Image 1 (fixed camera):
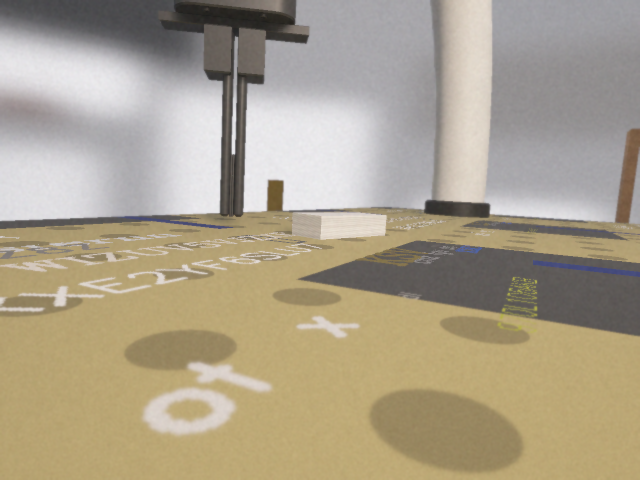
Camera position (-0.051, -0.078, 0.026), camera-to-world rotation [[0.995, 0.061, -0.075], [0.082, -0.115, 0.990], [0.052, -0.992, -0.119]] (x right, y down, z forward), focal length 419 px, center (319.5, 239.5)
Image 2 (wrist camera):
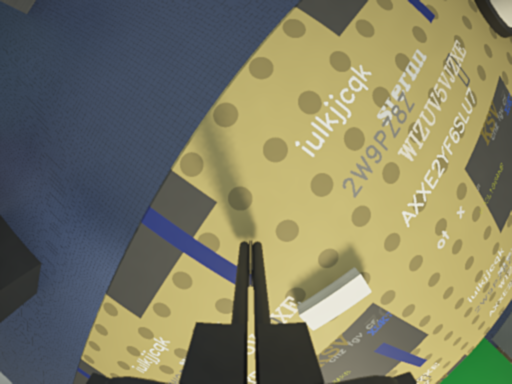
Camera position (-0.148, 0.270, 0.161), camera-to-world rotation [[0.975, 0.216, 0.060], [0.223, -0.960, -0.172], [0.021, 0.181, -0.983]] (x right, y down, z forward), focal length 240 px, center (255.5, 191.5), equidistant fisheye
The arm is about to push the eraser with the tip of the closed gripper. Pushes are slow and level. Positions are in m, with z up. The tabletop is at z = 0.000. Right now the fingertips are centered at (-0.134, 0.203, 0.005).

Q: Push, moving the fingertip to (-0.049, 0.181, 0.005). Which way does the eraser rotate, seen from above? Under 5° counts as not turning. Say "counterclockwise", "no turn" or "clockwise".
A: clockwise
